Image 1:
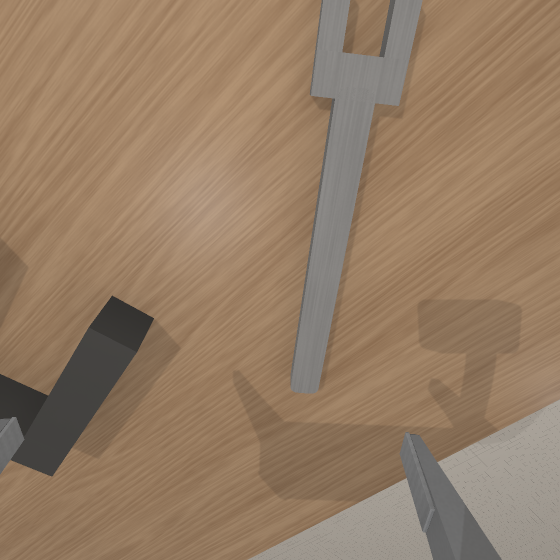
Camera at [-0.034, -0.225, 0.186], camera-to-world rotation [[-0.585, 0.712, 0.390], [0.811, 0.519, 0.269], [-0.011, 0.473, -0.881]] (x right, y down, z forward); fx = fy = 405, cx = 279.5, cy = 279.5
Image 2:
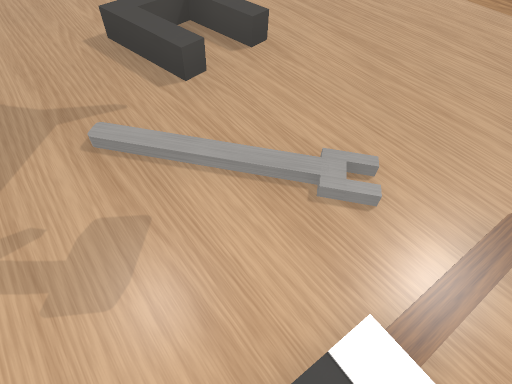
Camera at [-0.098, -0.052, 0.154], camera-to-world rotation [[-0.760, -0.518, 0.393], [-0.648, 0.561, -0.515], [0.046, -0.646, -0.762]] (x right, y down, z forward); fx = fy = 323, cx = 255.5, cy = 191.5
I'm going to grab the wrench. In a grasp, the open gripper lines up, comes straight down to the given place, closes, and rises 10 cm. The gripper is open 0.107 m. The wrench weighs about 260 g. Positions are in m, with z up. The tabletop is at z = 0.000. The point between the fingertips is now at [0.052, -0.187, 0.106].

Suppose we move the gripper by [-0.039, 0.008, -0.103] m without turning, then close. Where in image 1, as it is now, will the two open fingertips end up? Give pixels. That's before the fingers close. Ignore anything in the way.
[191, 214] and [416, 224]

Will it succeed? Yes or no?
Yes

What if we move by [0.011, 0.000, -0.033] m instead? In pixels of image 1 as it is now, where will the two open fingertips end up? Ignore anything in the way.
[63, 371] and [358, 383]

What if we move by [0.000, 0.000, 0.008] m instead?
[4, 451] and [409, 466]

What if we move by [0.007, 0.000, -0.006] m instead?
[24, 425] and [380, 438]

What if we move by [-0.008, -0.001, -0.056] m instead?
[105, 301] and [376, 313]
